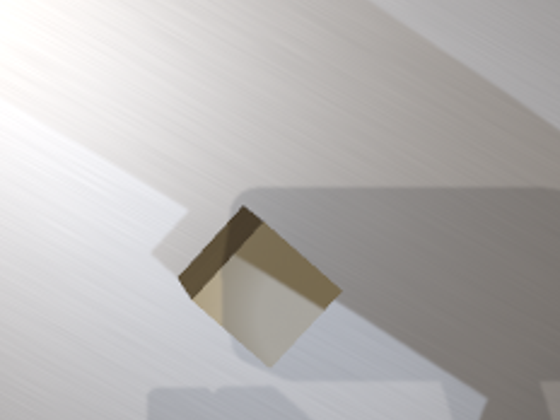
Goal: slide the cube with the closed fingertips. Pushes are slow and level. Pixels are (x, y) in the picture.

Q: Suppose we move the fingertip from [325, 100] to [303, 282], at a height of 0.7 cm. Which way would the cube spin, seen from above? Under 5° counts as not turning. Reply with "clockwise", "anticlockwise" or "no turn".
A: clockwise
